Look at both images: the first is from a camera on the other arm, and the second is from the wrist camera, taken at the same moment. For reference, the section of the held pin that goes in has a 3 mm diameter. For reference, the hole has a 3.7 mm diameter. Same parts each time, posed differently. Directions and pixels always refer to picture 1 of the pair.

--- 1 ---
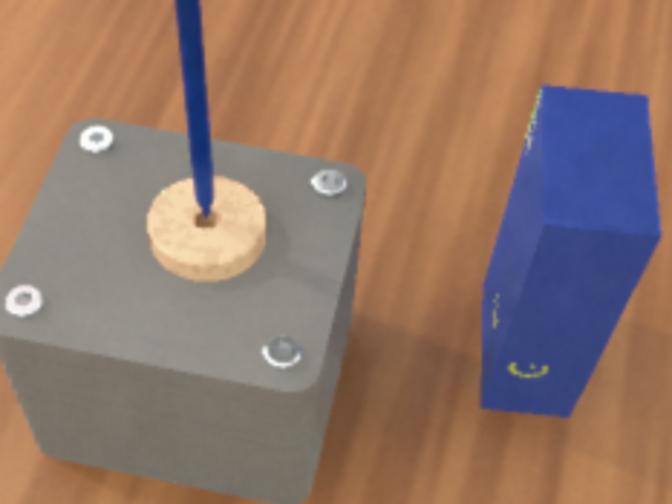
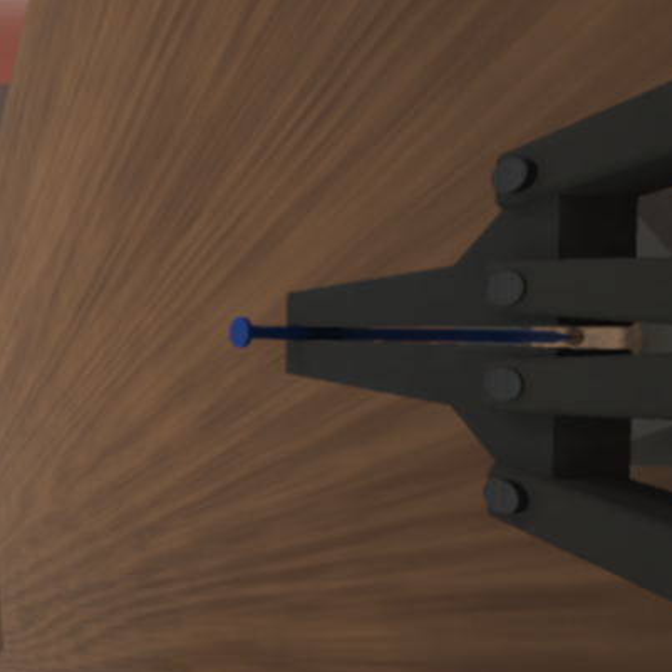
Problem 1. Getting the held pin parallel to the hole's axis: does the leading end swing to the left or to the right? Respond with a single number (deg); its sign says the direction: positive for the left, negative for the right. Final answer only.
0
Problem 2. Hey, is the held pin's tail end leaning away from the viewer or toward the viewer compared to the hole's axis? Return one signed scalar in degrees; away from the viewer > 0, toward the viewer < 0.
0
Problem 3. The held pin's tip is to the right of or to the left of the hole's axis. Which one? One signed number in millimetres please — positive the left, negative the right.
0
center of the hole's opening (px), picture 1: x=206, y=217

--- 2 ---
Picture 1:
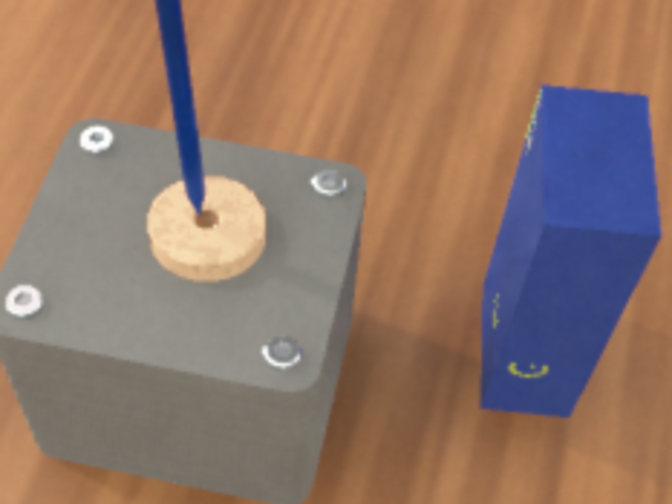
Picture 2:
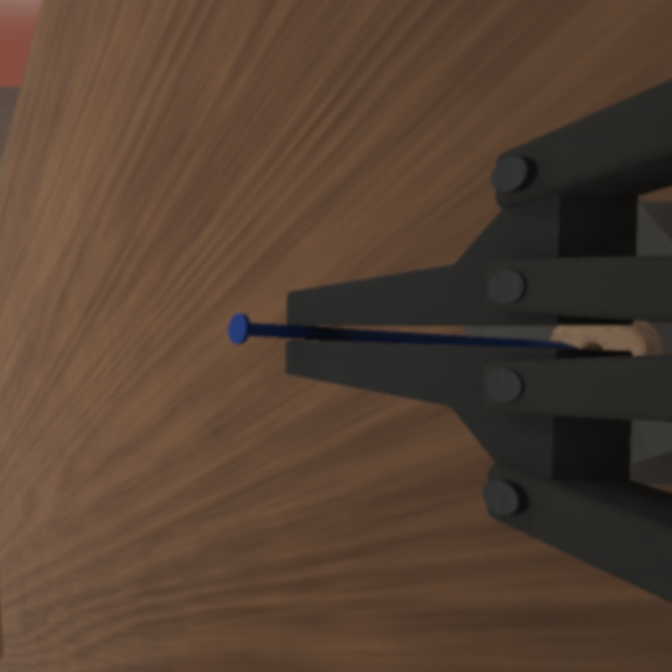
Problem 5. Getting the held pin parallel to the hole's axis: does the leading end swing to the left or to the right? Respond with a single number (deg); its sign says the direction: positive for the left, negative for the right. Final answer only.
2
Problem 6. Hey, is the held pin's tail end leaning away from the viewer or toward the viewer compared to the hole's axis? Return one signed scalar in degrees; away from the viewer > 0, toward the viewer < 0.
1
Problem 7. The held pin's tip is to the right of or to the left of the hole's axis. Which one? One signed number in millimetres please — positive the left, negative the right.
1
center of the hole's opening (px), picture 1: x=206, y=217

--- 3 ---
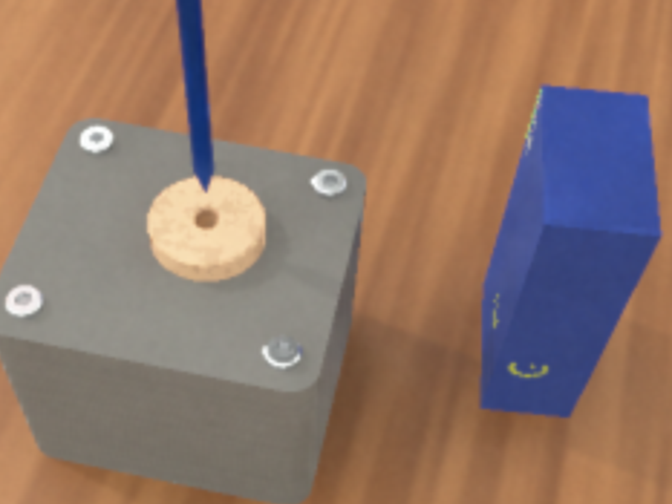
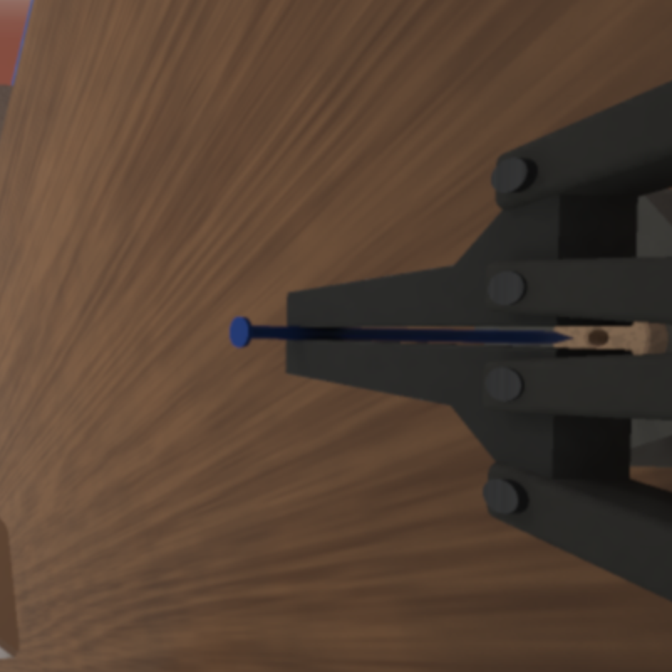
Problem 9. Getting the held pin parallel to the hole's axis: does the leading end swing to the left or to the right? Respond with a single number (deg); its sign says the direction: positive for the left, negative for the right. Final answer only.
0
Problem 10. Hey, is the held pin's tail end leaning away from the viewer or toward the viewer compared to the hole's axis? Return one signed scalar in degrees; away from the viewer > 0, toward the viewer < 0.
0
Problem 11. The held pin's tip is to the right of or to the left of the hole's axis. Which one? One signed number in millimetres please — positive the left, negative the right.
0
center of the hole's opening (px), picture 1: x=206, y=217

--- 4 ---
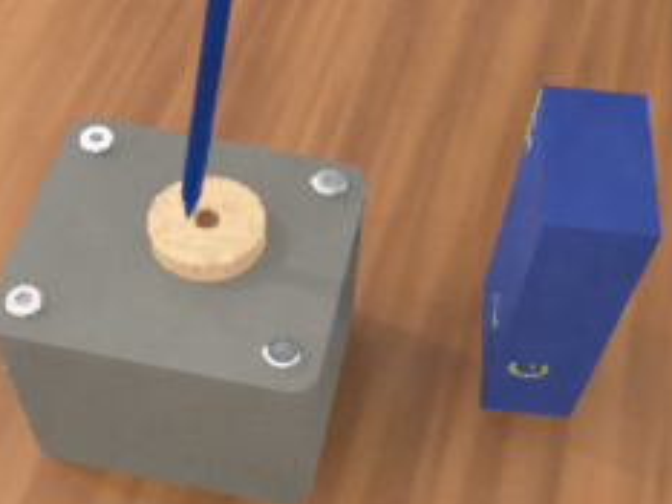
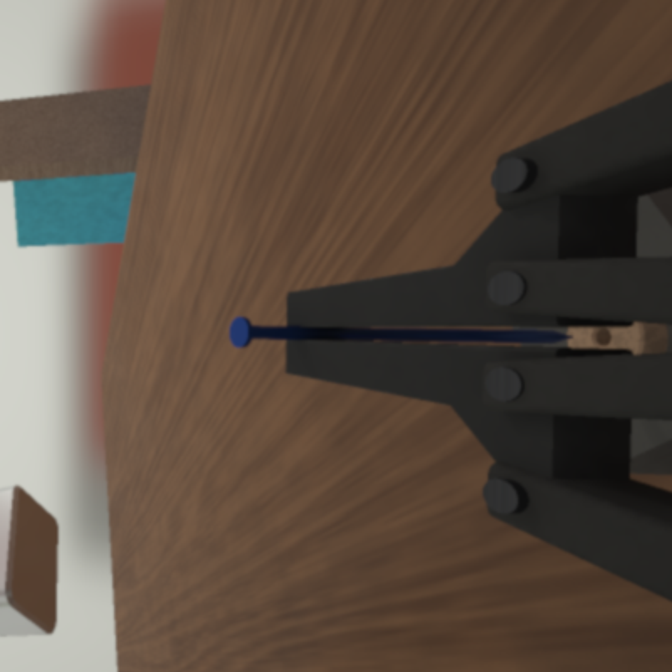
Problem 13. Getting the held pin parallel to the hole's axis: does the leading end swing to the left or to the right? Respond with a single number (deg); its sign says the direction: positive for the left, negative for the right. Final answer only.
-12
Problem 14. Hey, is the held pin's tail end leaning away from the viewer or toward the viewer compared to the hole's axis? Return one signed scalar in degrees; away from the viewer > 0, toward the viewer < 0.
11
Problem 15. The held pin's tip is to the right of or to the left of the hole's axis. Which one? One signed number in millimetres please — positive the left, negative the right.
3
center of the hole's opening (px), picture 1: x=206, y=217

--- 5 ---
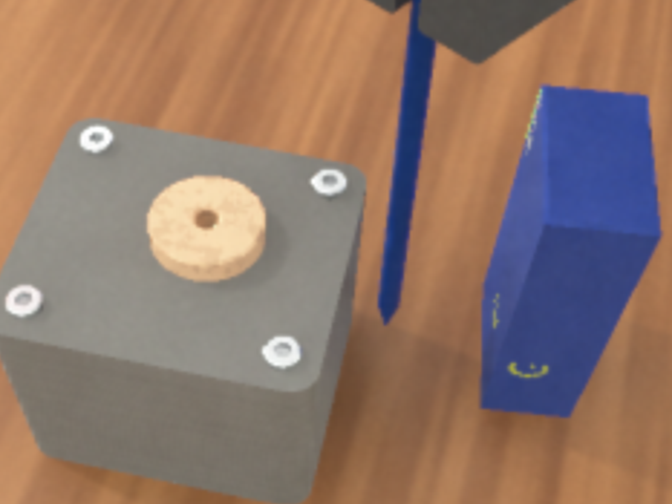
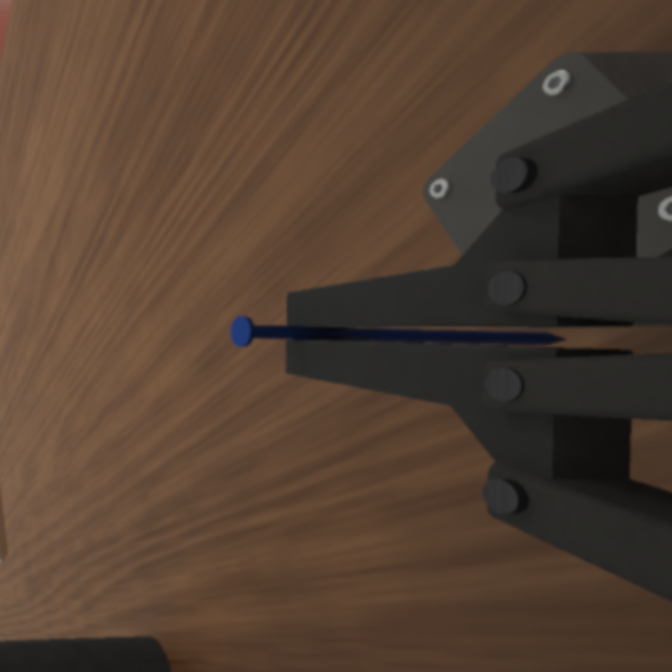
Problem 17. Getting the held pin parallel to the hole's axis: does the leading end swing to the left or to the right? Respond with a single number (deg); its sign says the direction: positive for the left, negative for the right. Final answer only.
1
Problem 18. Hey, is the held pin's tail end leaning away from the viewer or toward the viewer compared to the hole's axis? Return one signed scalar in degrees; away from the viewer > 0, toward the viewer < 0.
3
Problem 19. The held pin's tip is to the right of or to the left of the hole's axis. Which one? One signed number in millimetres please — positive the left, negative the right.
-25
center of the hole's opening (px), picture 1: x=206, y=217
